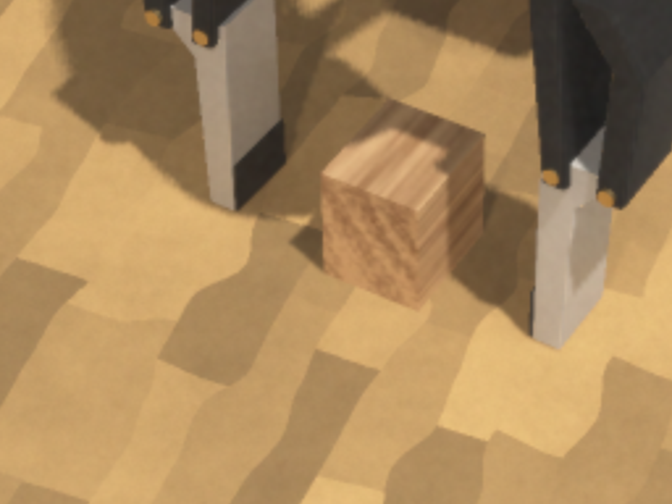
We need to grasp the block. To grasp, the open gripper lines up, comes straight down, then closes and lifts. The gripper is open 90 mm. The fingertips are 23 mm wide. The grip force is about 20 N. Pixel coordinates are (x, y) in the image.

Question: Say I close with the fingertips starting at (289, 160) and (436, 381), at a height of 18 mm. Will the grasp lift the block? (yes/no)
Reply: no
